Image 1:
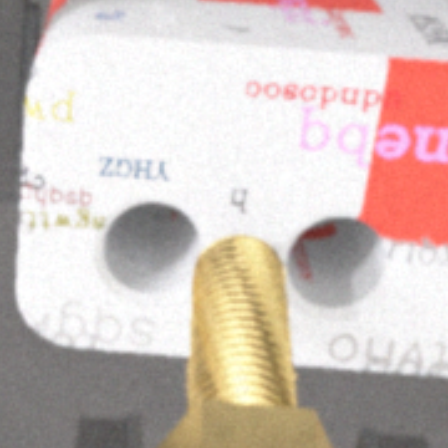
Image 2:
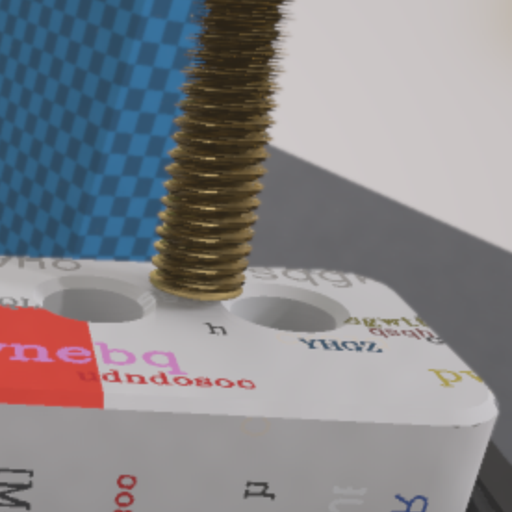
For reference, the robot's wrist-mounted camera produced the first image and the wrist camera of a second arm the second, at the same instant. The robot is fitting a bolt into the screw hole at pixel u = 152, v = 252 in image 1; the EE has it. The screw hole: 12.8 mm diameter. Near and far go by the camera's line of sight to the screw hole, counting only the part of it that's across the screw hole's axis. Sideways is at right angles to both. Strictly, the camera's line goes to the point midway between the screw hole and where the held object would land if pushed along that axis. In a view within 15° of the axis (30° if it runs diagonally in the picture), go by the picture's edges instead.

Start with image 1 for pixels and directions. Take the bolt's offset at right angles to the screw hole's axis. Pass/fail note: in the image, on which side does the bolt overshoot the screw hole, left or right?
Right
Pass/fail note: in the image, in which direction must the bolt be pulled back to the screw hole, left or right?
Left
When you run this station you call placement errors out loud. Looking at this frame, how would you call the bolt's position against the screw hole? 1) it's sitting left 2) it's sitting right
2
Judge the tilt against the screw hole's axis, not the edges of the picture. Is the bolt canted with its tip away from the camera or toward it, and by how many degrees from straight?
Tip toward the camera, 5°
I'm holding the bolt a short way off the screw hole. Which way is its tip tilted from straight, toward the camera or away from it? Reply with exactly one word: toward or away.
toward
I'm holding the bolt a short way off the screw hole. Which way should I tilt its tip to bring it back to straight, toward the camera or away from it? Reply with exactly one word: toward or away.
away
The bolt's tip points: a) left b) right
b
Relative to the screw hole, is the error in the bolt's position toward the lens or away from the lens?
Away from the lens
